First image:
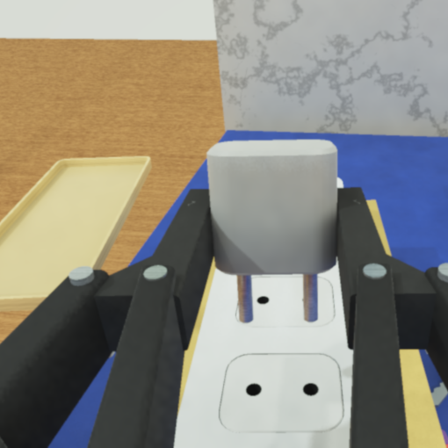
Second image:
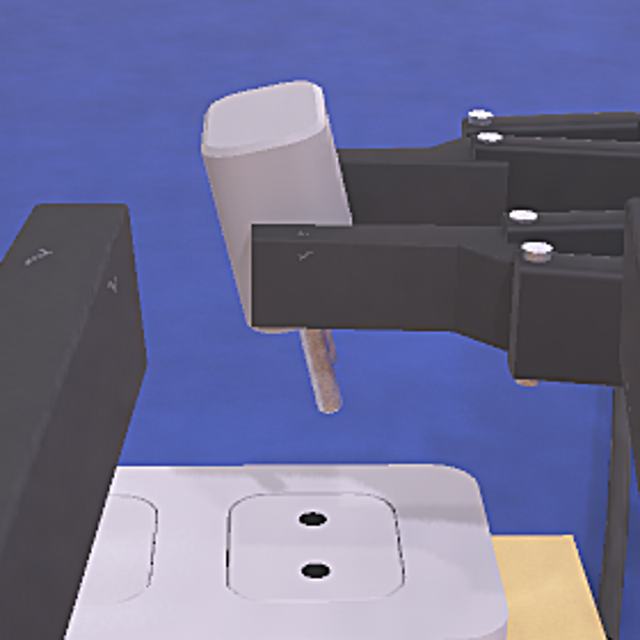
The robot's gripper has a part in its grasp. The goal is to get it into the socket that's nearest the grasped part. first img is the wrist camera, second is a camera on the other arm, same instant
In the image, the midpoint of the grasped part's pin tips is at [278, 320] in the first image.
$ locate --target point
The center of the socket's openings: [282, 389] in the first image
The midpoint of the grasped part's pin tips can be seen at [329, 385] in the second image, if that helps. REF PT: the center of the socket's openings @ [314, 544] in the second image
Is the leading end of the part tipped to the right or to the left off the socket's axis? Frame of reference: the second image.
right

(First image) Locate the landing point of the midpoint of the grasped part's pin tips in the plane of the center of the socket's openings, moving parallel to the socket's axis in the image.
[281, 394]

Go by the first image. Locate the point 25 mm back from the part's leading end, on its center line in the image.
[275, 240]

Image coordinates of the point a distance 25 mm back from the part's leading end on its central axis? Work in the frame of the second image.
[297, 258]

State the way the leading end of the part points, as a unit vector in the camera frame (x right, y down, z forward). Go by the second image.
[0.19, 0.90, 0.39]

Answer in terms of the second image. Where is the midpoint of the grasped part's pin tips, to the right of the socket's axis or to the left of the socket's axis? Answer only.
right

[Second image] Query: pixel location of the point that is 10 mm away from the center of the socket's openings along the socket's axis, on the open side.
[315, 496]

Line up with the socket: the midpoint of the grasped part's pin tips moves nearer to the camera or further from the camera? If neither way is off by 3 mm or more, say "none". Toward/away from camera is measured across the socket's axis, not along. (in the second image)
none

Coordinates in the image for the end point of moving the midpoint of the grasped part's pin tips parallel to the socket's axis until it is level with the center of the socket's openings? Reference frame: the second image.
[325, 544]

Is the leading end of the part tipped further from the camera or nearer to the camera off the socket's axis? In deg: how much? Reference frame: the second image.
1 deg further
